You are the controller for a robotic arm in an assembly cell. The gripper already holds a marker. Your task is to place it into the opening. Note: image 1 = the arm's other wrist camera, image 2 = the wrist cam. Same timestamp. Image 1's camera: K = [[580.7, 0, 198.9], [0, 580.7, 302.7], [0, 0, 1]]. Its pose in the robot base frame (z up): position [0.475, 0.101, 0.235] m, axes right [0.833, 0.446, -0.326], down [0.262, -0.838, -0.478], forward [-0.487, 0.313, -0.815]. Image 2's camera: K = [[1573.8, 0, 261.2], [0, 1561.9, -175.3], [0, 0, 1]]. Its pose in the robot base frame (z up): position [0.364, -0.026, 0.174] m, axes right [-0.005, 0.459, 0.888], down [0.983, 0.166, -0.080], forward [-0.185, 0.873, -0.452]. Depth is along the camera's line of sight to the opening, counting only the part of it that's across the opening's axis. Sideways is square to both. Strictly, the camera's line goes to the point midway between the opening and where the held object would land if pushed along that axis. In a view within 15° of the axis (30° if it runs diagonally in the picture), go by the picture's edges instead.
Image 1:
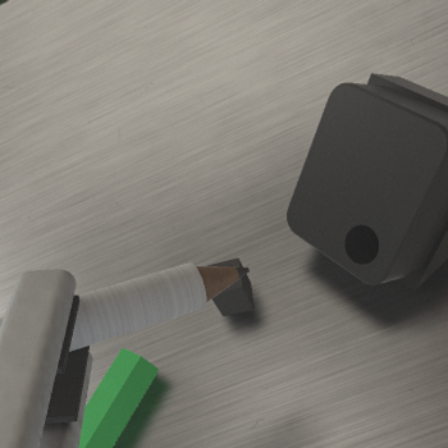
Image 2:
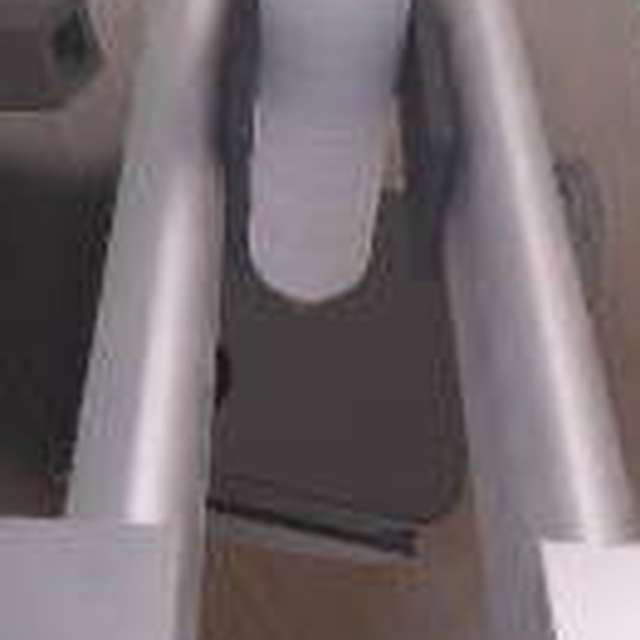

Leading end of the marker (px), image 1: (248, 269)
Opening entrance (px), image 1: (361, 244)
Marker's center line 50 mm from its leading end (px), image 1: (106, 313)
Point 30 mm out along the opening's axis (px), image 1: (315, 253)
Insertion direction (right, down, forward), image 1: [0.76, -0.18, 0.63]
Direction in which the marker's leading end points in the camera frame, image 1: [0.91, -0.29, 0.31]
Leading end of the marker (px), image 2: (303, 310)
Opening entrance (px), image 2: (187, 371)
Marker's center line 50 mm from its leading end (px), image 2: (322, 116)
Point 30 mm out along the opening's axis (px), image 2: (234, 344)
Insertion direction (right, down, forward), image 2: [-0.29, 0.44, 0.85]
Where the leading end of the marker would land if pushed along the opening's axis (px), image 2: (184, 377)
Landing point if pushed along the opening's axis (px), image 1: (363, 246)
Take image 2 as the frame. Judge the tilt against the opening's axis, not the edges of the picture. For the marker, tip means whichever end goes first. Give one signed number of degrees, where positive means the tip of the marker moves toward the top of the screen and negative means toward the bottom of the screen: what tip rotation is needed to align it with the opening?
20.8
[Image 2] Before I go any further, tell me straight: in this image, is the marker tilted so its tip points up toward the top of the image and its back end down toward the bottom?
No
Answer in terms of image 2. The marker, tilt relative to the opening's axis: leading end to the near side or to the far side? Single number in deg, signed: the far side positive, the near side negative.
5.4
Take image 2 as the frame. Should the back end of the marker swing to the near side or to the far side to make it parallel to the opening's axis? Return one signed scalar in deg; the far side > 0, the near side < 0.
5.4
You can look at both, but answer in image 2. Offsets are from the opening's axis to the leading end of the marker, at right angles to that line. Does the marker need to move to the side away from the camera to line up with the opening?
Yes
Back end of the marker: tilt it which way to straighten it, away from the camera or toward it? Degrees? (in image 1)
Toward the camera, 20.8°
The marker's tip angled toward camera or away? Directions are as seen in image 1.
toward
